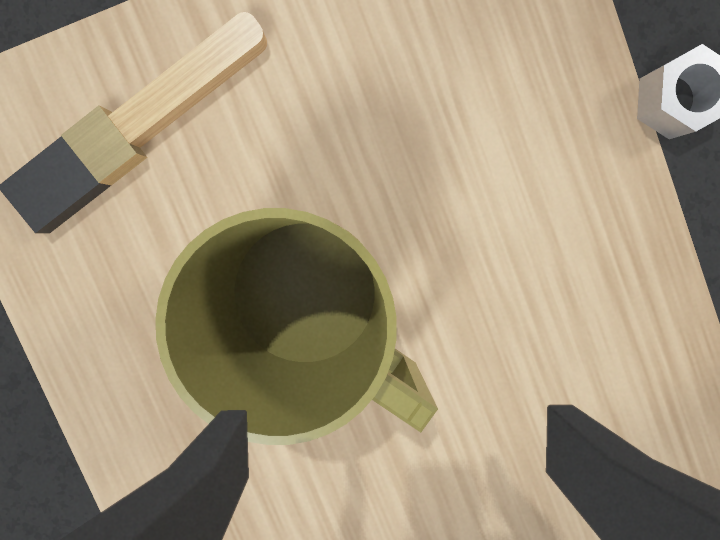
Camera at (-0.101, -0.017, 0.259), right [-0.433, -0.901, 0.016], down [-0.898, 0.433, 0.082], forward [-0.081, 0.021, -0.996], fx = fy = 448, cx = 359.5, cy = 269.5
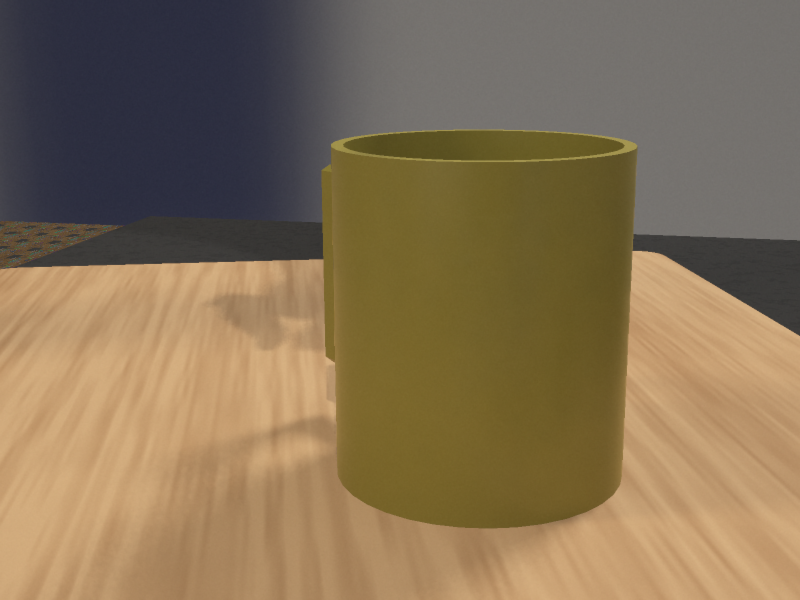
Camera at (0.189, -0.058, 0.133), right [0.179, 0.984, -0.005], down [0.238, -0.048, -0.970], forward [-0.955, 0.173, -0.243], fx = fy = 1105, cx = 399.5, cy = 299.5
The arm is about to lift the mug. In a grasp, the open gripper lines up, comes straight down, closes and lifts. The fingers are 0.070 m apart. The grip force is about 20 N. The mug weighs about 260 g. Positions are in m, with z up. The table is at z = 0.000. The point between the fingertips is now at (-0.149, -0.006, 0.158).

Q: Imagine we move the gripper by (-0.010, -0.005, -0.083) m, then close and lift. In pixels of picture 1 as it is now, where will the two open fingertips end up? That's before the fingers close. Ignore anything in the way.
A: (315, 367) and (482, 365)

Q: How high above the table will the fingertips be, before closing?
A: 0.075 m

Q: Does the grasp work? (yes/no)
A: yes

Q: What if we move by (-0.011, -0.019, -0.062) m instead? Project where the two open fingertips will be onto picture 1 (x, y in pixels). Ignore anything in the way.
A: (346, 369) and (533, 366)

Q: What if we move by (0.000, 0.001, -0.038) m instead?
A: (272, 390) and (492, 386)

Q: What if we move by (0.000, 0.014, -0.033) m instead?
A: (232, 413) and (460, 409)

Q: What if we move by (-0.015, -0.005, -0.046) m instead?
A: (313, 413) and (519, 409)

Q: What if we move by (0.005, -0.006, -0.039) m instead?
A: (286, 364) and (505, 361)

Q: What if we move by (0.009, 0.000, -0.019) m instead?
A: (248, 383) and (504, 379)

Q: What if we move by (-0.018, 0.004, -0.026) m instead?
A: (283, 461) and (520, 457)
